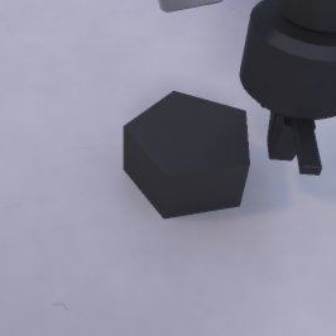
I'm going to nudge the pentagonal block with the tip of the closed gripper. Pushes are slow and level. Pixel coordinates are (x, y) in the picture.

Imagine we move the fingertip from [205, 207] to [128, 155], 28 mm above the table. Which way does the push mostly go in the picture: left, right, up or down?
left

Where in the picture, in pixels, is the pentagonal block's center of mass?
[189, 153]

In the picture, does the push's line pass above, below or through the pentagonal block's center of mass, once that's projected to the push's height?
Below it

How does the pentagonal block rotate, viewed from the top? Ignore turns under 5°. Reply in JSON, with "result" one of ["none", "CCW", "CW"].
{"result": "CW"}
